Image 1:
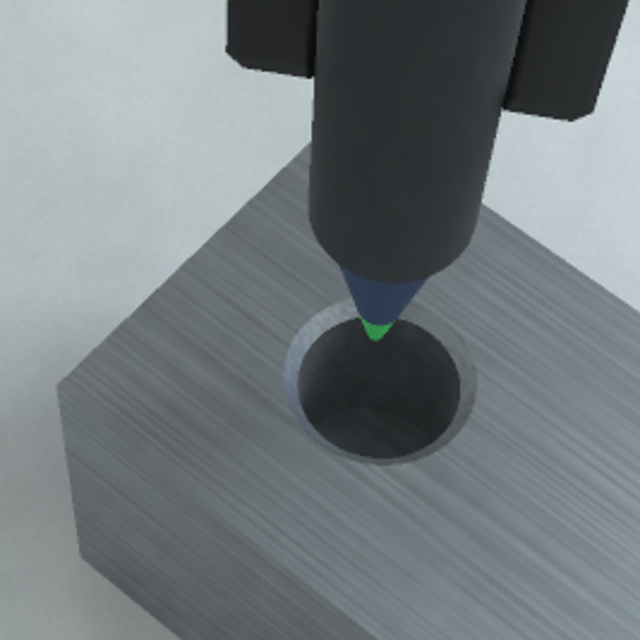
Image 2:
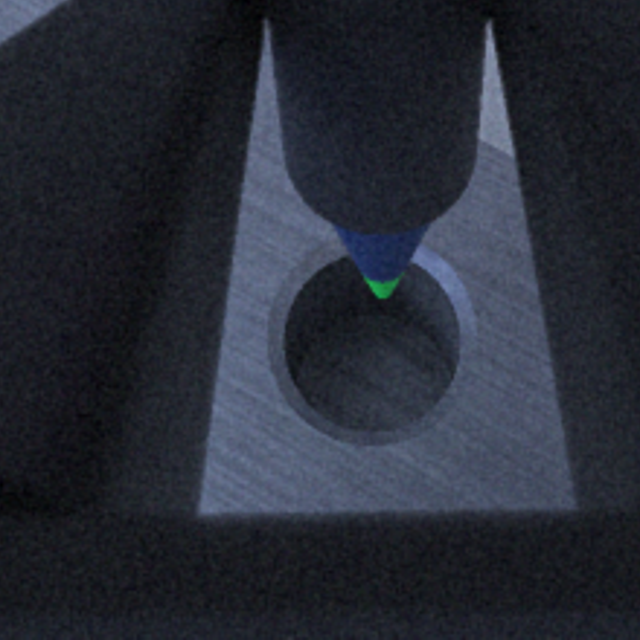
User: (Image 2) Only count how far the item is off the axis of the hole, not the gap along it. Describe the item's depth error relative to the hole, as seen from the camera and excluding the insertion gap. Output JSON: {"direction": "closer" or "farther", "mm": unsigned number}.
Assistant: {"direction": "farther", "mm": 0.9}
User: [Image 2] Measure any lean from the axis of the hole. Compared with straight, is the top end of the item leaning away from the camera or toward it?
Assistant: Away
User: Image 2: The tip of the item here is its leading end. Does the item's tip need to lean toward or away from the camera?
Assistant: It needs to lean away from the camera.
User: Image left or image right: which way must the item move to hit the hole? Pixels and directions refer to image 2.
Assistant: Image left
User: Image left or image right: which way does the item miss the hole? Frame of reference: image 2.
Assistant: Image right
